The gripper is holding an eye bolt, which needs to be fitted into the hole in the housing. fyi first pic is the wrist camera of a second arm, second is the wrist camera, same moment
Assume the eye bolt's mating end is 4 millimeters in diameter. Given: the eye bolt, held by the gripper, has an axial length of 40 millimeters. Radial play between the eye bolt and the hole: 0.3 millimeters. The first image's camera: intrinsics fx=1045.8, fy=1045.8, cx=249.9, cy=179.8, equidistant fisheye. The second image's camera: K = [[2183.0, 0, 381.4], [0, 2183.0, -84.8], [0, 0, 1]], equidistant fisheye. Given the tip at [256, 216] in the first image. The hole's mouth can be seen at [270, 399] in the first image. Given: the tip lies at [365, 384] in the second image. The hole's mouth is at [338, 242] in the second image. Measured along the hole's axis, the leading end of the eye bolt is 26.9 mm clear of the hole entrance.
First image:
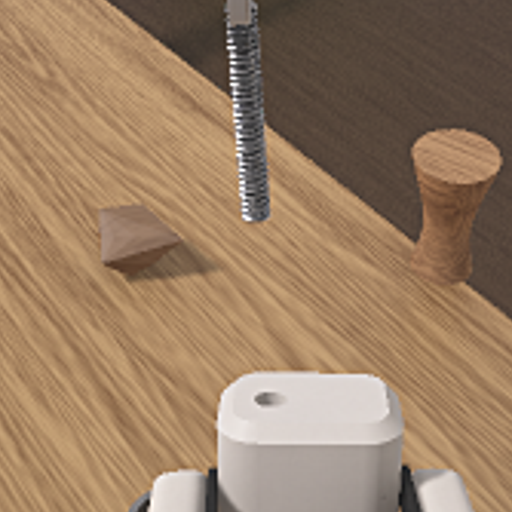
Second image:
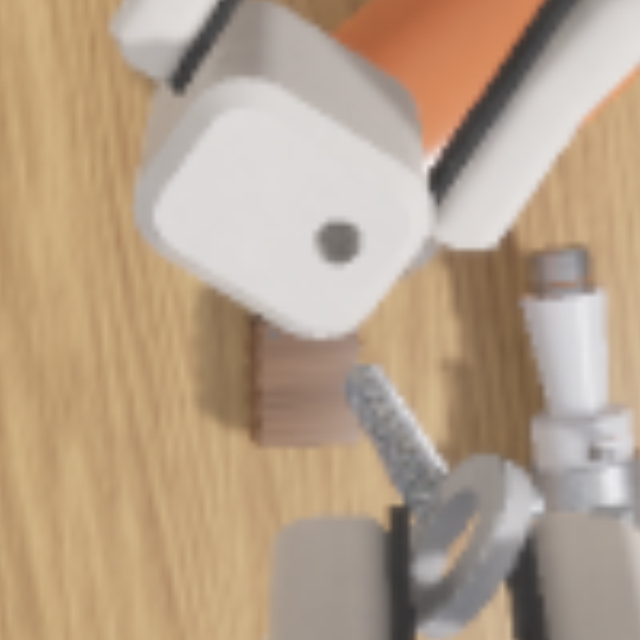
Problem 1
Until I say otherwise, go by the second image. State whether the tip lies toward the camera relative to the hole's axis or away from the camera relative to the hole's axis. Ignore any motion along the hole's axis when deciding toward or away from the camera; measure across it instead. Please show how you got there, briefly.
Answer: The second image: tip at [365, 384], hole at [338, 242]
The first image: tip at [256, 216], hole at [270, 399]
Let g be the gap along the axis, d the offset away from the second image's camera, and s the offset to the right in the second image
s ≈ 1.9 mm
In the second image it looks 12.0 mm out along the axis: 0.41 g + 0.91 d - 0.01 s = 12.0
In the first image it looks 24.1 mm out along the axis: 0.9 g + 0.36 d - 0.25 s = 24.1
Solving: g = 26.9 mm, d = 1.1 mm
Answer: away
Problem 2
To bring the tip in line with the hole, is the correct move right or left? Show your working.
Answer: Tip at [365, 384], hole at [338, 242]
Gap along the axis ≈ 26.9 mm
Pushed straight in, it lands at [358, 251]
Its miss has a component of 19.7 px right
Scale that way ≈ 10.6 px/mm
Offset = 19.7 / 10.6 = 1.9 mm
Answer: left
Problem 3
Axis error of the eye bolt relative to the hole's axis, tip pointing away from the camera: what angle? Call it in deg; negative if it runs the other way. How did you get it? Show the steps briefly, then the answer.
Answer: Tip at [365, 384]
30 mm back along its center line: [447, 524]
If it were straight, that would be at [376, 580]
The difference has a component of 47.7 px toward the camera
At about 11.79 px/mm, that's 47.7 / 11.79 = 4.0 mm
Its rear end leans asin(4.0 / 30) = 8° that way, so its tip points away from the camera
Answer: 8
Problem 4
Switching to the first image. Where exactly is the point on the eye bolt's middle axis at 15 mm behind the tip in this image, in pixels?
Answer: [248, 111]
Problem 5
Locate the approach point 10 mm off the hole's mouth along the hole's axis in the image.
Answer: [271, 334]
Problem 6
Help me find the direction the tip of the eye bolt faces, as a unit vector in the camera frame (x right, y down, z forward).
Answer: [0.07, 0.90, 0.44]
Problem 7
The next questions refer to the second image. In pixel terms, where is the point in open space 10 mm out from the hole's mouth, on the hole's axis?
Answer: [339, 288]
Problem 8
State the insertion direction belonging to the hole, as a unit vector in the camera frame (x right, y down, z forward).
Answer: [-0.03, -0.27, 0.96]
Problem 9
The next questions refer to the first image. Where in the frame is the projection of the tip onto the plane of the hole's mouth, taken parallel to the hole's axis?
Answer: [255, 400]
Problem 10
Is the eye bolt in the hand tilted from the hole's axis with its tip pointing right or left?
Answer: right
